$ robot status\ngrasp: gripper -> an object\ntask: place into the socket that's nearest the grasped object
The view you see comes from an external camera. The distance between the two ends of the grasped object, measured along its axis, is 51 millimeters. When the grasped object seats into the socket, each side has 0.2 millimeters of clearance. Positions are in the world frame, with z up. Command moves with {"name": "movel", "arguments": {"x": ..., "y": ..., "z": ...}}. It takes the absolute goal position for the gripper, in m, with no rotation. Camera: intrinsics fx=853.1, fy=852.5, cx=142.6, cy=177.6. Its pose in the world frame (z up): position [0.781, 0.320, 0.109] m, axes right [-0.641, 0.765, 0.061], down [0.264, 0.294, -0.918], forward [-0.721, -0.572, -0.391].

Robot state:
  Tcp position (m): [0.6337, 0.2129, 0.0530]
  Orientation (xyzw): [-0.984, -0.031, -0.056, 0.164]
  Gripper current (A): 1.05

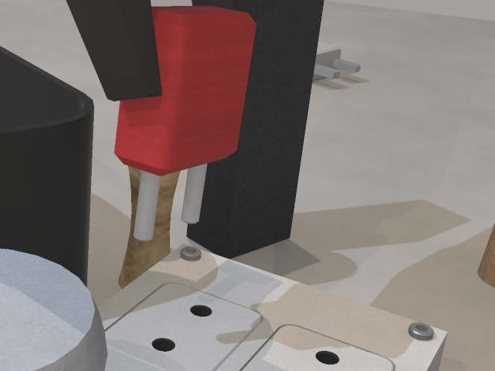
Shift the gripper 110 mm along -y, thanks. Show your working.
Now at [0.6337, 0.2129, 0.0530]
Move by [0.0000, -0.1100, 0.0000]
x: 0.6337 + 0.0000 = 0.6337
y: 0.2129 - 0.1100 = 0.1029
z: 0.0530 + 0.0000 = 0.0530
So: {"name": "movel", "arguments": {"x": 0.6337, "y": 0.1029, "z": 0.0530}}
